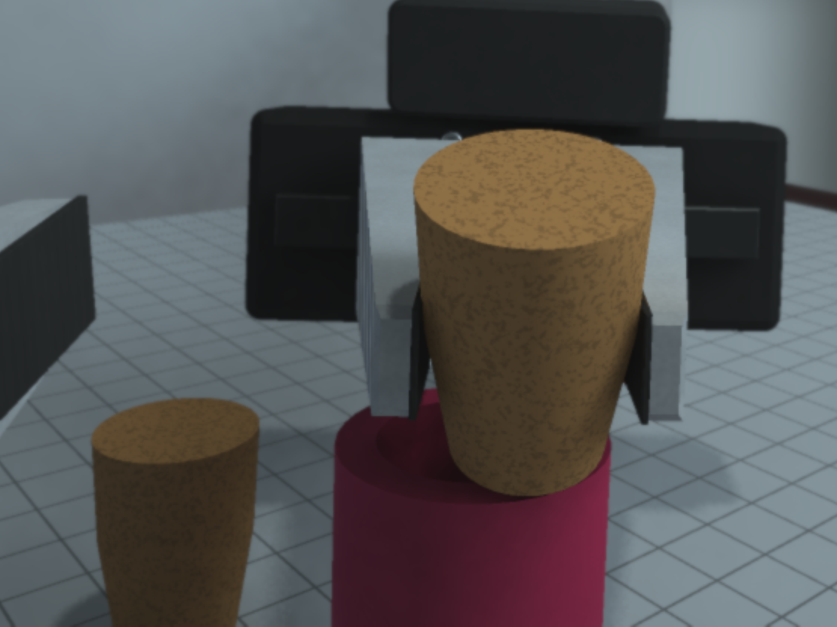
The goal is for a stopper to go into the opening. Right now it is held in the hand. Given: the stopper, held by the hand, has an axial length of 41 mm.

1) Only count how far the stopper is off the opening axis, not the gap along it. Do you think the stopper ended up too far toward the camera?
Yes

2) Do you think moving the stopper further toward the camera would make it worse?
Yes

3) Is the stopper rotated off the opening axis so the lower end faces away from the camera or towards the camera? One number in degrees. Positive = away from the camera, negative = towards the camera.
19

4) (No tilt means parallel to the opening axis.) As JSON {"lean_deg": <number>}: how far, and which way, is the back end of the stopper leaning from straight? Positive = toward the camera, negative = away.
{"lean_deg": 19}

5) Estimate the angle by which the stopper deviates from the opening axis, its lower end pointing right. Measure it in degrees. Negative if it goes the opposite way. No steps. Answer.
1

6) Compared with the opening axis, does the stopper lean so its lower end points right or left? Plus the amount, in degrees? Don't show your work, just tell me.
right, 1 degree
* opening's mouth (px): (474, 437)
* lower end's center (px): (527, 436)
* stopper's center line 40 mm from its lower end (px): (534, 192)
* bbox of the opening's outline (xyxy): [376, 399, 570, 482]
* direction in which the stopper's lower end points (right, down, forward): [-0.04, 0.91, 0.42]
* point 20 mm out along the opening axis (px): (479, 309)
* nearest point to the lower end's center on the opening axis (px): (475, 408)
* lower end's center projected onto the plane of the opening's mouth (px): (525, 467)
